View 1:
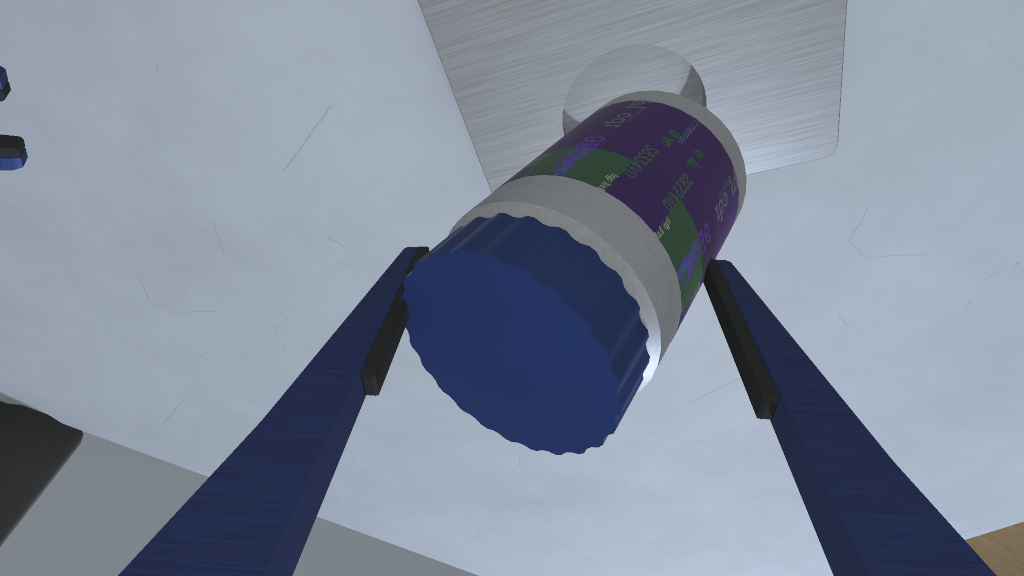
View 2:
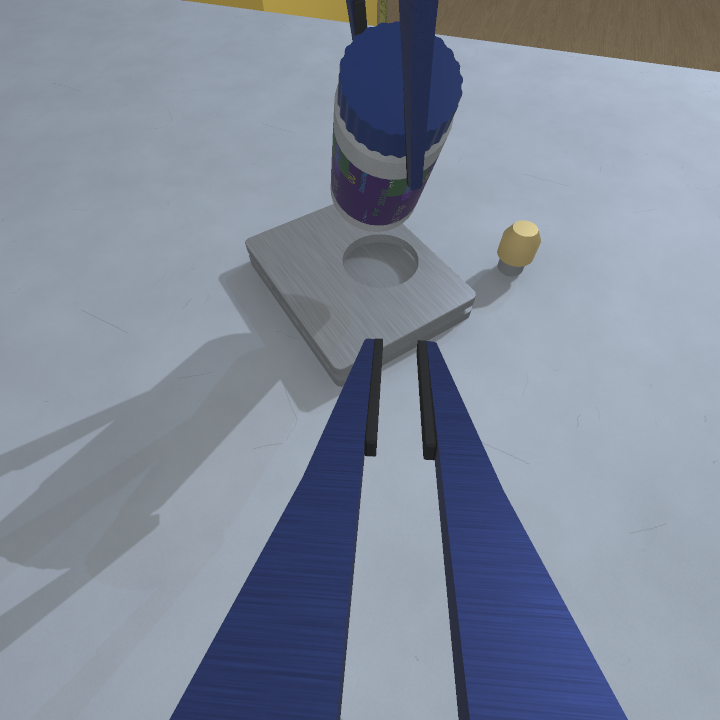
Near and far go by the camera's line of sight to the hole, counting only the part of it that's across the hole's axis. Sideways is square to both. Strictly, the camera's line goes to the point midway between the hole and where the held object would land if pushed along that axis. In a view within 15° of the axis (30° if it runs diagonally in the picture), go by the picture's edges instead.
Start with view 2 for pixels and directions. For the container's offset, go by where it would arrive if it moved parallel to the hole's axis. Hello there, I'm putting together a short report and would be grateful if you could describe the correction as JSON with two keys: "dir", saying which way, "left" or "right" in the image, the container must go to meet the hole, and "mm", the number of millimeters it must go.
{"dir": "right", "mm": 5}
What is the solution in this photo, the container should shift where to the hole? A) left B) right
B
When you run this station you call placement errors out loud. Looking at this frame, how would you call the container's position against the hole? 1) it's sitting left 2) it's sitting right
1
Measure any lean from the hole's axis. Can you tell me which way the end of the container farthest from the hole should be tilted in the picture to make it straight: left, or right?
Left
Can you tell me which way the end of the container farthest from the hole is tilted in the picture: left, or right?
Right
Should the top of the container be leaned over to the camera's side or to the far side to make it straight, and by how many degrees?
To the far side, 26 degrees.
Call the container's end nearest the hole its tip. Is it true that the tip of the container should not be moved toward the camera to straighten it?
No
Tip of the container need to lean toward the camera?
Yes
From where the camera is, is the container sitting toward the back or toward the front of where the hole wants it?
front
